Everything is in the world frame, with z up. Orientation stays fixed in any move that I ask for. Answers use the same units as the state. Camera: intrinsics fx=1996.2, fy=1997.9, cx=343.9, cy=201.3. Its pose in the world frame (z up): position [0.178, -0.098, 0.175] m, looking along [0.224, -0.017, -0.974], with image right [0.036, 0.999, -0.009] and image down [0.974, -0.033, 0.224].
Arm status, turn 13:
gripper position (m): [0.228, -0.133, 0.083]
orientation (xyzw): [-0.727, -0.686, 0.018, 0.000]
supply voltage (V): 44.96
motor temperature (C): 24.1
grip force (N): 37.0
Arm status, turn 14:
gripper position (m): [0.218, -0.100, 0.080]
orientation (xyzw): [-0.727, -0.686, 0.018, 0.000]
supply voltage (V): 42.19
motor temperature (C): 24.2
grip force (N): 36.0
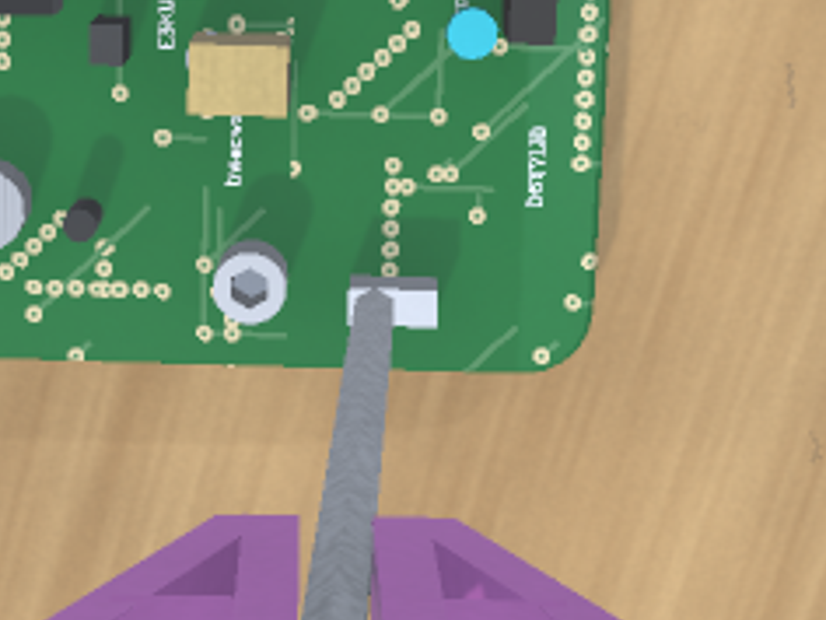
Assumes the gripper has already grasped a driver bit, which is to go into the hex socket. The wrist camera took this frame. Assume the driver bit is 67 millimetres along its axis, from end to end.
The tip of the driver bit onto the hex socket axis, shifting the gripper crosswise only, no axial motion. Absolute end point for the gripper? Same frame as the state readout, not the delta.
[0.224, -0.111, 0.080]

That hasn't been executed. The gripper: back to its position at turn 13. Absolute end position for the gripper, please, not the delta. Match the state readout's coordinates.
[0.228, -0.133, 0.083]
